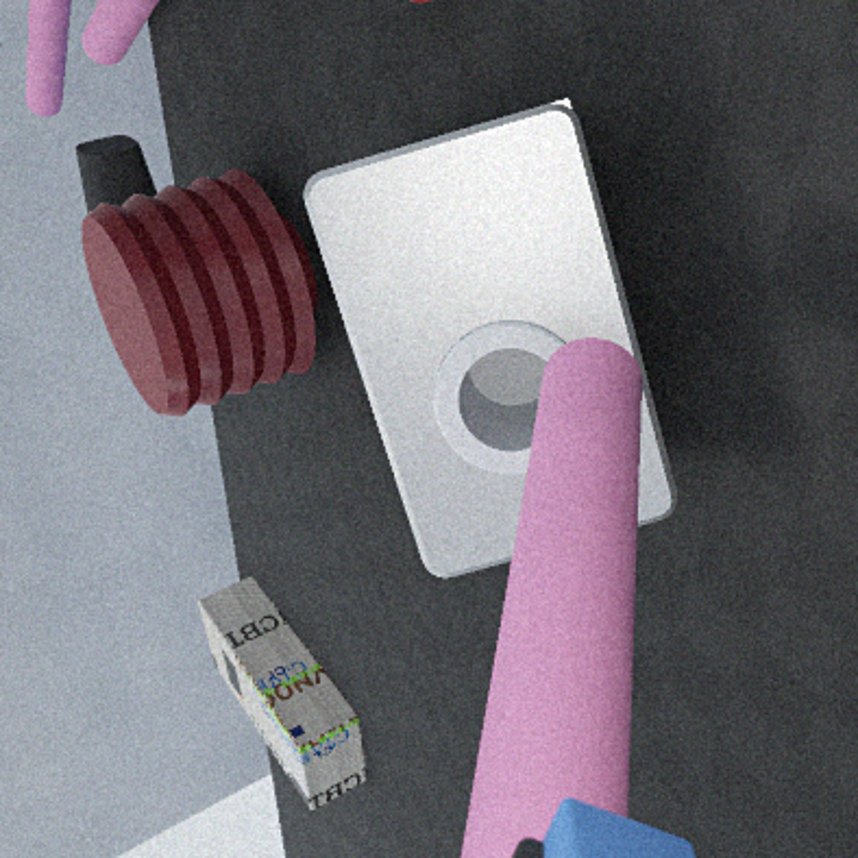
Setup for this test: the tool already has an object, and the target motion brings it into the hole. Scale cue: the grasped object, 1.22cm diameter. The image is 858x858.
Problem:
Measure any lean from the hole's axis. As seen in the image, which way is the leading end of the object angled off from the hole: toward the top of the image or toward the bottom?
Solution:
top
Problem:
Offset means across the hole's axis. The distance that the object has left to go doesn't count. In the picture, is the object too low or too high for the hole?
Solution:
It's too high in the picture.
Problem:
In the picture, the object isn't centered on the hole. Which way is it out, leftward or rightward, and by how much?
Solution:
Rightward, 10.2 mm
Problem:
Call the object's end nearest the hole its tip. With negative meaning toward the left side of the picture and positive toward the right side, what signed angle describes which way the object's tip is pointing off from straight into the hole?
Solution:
+6°
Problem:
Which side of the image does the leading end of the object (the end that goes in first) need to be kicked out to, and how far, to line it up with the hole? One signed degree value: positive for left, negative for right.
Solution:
6°
